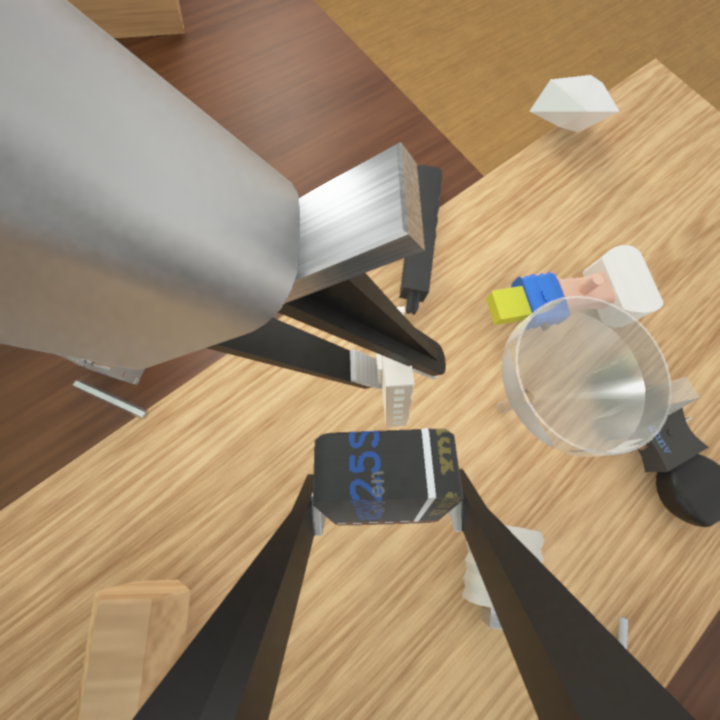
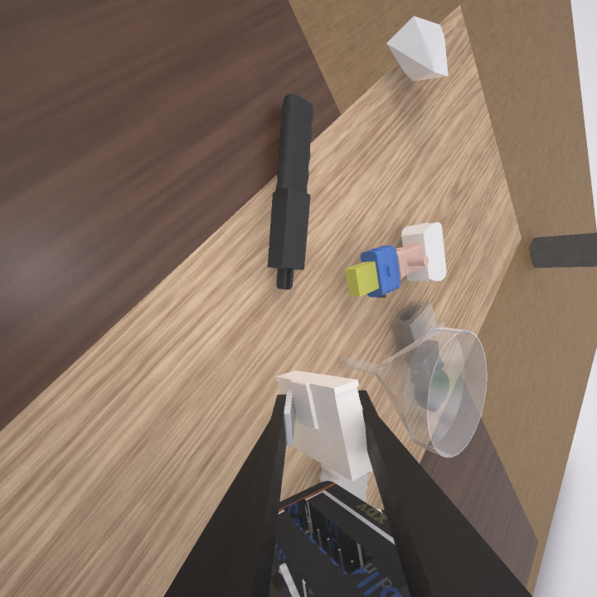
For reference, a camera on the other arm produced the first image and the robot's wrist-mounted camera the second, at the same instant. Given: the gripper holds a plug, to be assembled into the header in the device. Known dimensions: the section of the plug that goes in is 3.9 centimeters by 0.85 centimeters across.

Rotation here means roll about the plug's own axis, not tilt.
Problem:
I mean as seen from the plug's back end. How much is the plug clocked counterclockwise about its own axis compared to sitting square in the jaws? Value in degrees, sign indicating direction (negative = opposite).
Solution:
32

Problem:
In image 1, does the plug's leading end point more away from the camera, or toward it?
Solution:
toward

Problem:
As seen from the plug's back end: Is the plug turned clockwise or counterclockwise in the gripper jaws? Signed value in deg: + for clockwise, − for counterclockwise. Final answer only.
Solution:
-32

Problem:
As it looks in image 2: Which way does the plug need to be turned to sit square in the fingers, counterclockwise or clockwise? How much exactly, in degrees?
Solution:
32° clockwise
